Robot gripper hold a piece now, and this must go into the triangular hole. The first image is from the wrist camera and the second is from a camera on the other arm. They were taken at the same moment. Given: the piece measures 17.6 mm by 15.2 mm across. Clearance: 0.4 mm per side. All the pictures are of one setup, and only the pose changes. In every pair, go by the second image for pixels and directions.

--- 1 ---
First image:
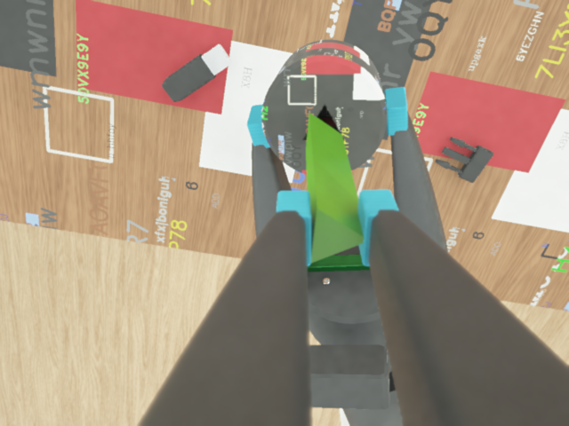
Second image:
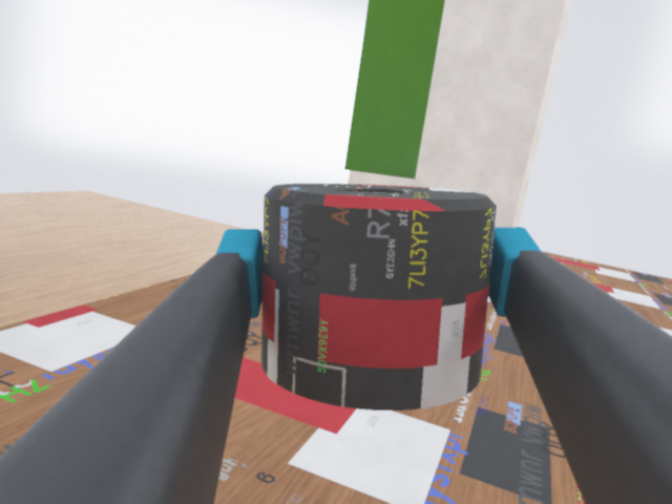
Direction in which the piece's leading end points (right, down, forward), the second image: [-0.14, 0.97, 0.18]

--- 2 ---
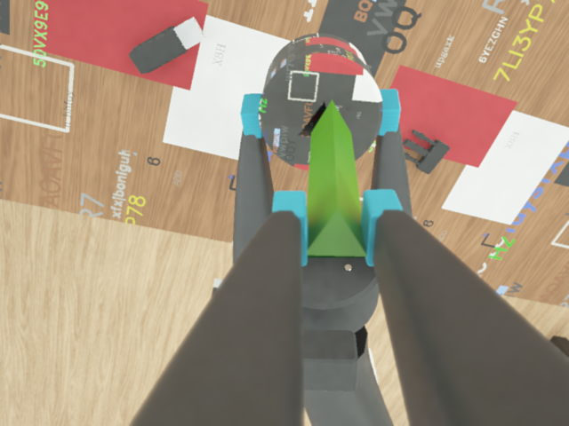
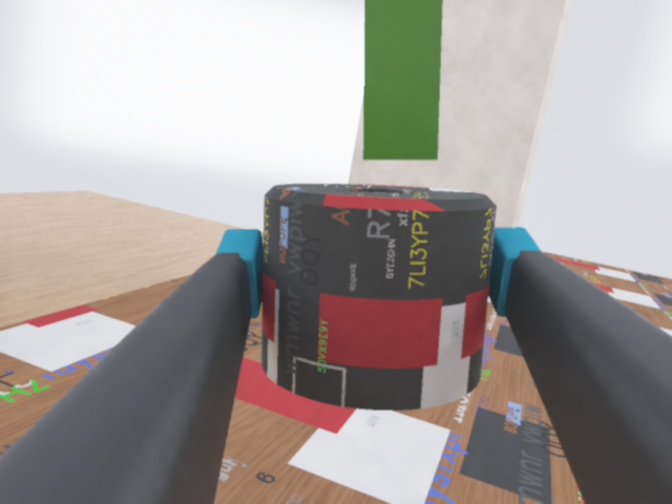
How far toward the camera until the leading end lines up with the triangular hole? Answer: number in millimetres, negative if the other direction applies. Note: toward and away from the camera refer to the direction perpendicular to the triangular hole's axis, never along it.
4.8
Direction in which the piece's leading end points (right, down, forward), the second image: [0.00, 0.98, 0.18]

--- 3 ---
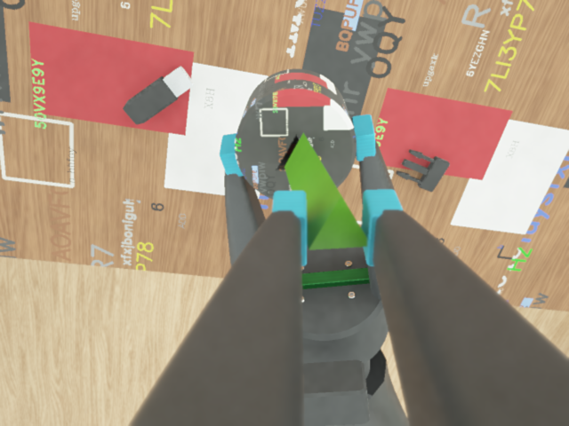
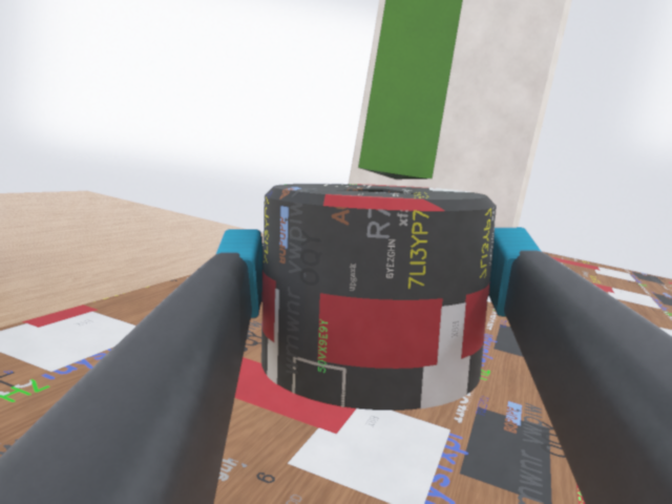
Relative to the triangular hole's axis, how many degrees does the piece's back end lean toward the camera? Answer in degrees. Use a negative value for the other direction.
-7.6
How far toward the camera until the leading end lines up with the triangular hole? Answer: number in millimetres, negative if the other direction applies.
2.9
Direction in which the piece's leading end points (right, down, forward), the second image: [-0.16, 0.99, 0.05]

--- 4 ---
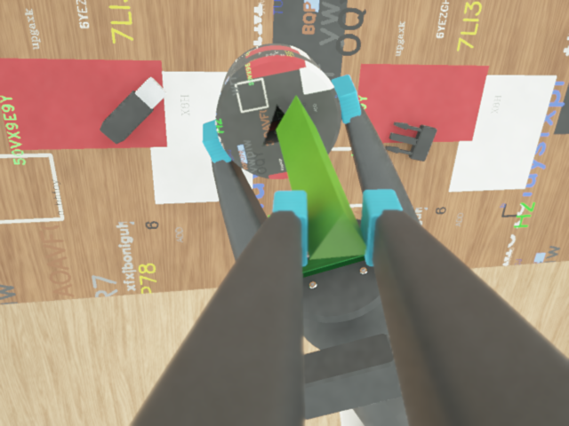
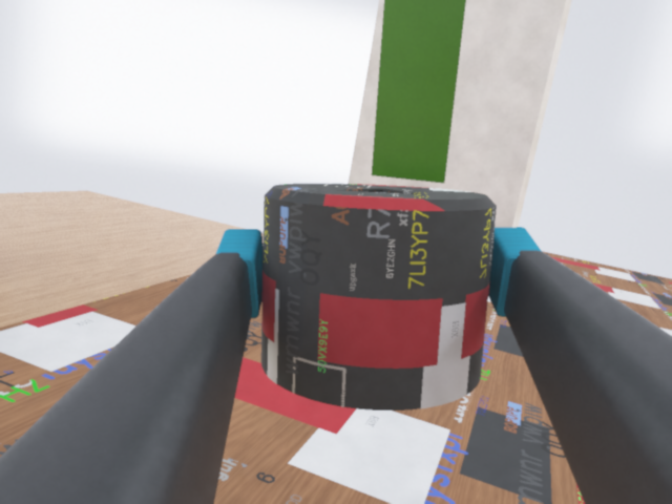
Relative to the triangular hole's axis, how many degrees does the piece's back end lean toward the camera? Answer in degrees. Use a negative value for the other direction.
8.0
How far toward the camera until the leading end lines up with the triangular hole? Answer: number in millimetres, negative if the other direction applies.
4.9
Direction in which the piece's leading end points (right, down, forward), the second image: [-0.05, 0.95, 0.31]

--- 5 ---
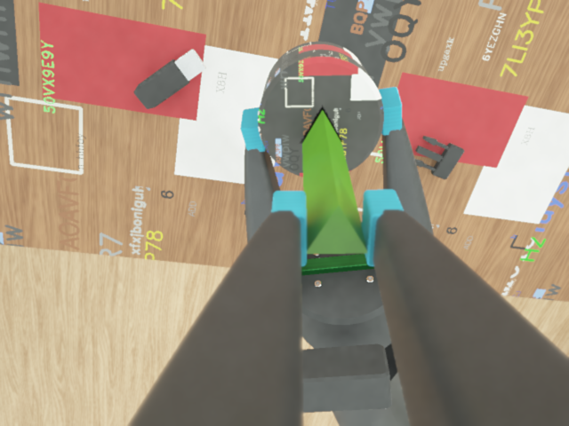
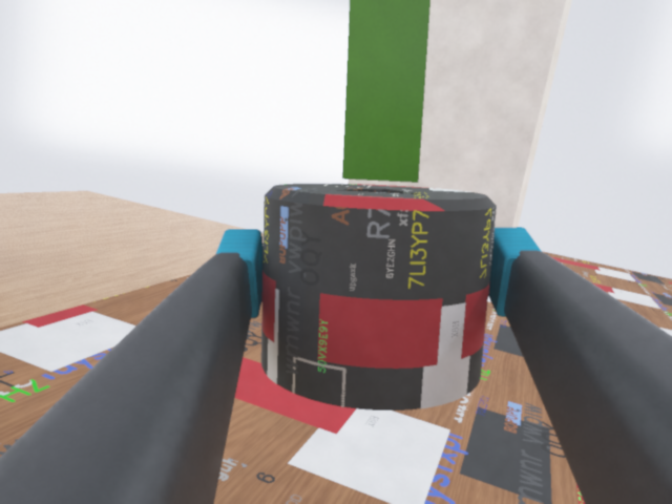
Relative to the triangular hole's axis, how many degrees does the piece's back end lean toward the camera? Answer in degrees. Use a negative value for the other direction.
0.0
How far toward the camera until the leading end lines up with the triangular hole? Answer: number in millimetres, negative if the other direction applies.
0.0
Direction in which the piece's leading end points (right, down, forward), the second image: [-0.04, 0.98, 0.18]
